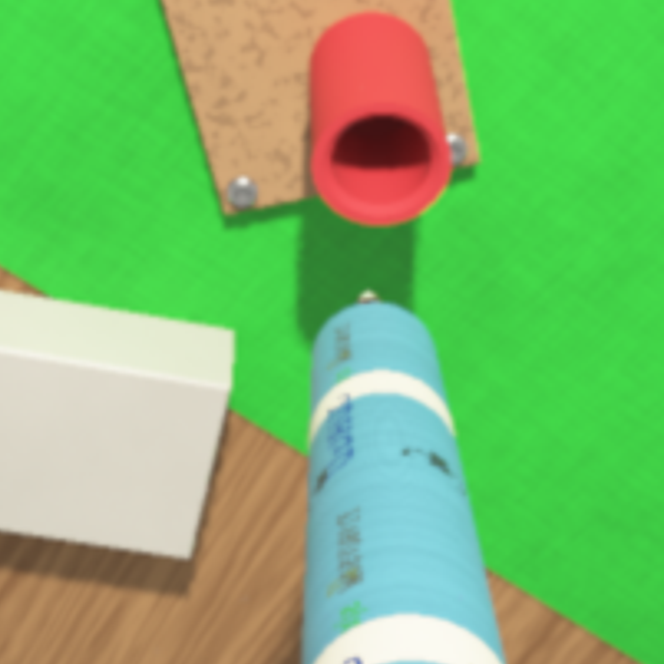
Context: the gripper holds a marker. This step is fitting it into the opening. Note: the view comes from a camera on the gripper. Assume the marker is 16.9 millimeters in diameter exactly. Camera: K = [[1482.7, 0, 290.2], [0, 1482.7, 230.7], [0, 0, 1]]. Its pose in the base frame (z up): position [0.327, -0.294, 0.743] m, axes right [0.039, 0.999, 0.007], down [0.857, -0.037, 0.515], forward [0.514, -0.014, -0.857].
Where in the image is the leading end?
(367, 298)
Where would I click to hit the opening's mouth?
(381, 164)
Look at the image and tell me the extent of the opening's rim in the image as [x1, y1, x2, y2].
[330, 119, 432, 208]
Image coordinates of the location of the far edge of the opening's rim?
(386, 208)
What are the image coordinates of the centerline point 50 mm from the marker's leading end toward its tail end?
(378, 411)
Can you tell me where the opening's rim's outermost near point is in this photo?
(377, 119)
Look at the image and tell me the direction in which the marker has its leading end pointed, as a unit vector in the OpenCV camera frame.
[0.02, -0.24, 0.97]
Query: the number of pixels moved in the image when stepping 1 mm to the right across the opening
5.4
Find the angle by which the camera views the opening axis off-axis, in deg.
29 degrees
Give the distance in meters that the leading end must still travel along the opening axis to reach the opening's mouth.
0.0511 m
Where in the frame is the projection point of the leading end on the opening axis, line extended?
(401, 319)
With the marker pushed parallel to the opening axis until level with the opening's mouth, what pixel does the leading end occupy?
(353, 145)
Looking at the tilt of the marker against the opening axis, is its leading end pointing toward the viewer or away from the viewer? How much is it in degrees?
away, 17 degrees
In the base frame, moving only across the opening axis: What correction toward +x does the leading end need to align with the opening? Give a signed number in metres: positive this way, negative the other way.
0.0042
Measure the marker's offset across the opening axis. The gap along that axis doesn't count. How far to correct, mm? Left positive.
-4.8 mm
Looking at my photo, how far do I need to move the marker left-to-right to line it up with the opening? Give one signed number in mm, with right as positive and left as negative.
+4.8 mm
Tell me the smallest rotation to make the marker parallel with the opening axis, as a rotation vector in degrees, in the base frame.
[-1, 17, 0]
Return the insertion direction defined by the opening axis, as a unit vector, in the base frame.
[0.00, 0.00, -1.00]
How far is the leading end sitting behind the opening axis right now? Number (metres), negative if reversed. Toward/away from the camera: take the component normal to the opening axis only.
-0.0047
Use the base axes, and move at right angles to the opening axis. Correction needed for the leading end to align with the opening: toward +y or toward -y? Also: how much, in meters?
+y, 0.0052 m
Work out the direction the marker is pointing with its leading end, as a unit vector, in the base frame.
[0.30, 0.02, -0.95]
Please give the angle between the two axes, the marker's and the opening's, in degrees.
17 degrees
